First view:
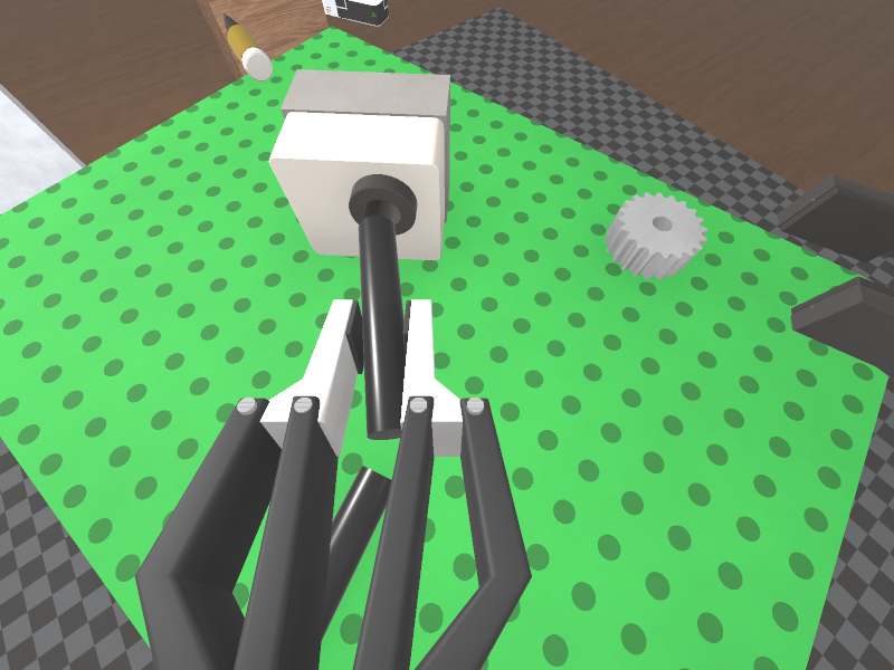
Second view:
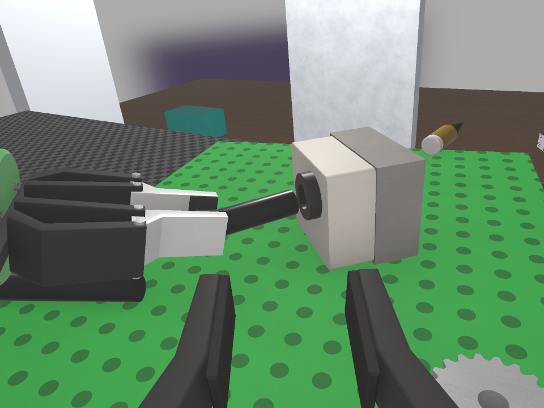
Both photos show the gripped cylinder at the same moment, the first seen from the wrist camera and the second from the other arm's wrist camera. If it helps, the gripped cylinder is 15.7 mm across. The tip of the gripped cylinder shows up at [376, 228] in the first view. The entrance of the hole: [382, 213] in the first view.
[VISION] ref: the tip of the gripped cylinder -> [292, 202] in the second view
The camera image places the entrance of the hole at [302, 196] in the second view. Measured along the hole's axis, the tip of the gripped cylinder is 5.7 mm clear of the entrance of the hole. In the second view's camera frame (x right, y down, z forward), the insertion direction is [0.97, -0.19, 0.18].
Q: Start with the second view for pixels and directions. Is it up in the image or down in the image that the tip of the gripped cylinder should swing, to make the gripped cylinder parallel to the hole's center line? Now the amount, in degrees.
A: down, 5 deg

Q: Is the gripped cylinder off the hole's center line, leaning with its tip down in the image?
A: no

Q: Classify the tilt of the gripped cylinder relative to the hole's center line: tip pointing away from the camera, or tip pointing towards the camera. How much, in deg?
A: away, 11 deg

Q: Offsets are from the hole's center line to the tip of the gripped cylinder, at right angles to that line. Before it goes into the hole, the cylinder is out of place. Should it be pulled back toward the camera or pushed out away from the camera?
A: Pulled back

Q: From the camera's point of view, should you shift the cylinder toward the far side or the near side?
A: The near side
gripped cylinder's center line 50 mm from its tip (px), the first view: [384, 330]
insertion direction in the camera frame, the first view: [0.06, -0.90, 0.44]
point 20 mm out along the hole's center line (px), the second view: [269, 203]
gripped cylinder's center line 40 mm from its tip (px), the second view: [230, 220]
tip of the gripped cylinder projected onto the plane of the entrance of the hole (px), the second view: [301, 200]
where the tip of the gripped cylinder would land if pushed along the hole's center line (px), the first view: [378, 219]

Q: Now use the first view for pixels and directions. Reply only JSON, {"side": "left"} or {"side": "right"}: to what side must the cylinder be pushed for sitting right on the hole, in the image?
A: {"side": "right"}

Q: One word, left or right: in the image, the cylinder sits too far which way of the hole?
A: left

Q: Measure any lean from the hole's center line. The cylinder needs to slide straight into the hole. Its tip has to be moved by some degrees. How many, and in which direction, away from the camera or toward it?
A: 4 degrees, toward the camera.

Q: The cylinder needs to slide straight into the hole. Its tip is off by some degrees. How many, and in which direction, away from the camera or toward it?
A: 4 degrees, away from the camera.
